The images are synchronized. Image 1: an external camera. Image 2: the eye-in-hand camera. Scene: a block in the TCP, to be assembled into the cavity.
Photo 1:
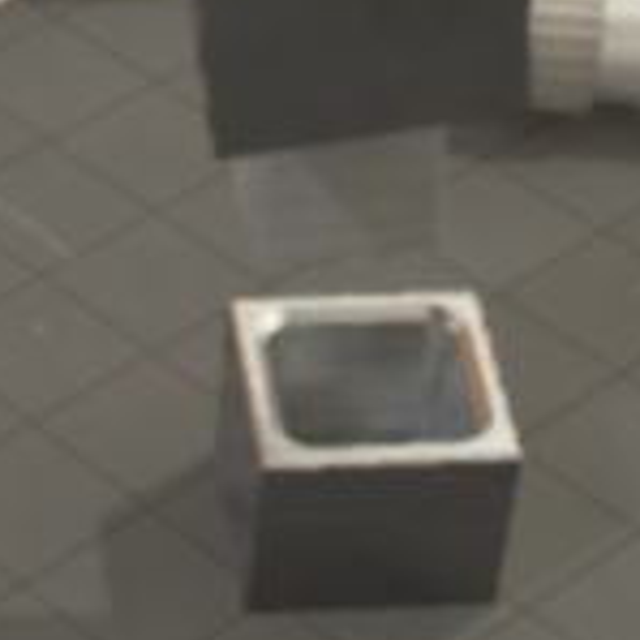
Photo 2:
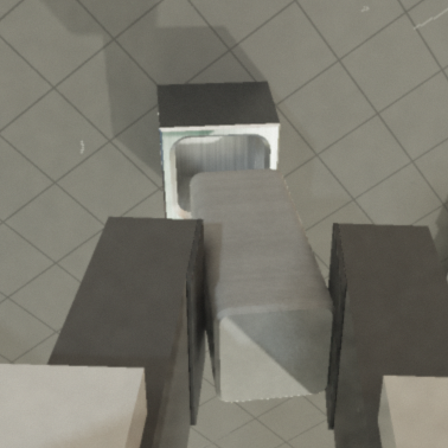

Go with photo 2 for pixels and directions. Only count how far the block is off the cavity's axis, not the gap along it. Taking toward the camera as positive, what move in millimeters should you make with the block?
-4 mm

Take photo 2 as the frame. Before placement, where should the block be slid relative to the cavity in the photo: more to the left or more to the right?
It should be slid more to the left.

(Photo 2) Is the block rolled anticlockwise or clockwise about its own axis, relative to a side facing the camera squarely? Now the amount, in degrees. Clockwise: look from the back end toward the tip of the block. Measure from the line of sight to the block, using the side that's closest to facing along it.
12.8° clockwise

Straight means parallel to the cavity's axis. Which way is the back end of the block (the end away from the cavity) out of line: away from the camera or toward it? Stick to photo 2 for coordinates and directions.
Toward it

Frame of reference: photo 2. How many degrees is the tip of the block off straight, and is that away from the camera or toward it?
6.7°, away from the camera
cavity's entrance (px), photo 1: [372, 373]
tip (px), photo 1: [338, 207]
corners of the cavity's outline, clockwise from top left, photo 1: [261, 315], [452, 309], [487, 434], [288, 441]
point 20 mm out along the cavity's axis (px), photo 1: [402, 160]
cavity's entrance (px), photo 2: [220, 178]
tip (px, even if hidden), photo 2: [236, 210]
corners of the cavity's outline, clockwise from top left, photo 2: [174, 141], [266, 137], [263, 211], [178, 216]
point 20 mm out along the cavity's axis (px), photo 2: [232, 250]
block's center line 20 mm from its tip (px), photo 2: [255, 282]
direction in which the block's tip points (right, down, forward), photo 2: [-0.15, -0.54, 0.83]
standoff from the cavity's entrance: 15 mm
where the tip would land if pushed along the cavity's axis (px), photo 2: [227, 157]
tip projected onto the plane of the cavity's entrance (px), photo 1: [318, 367]
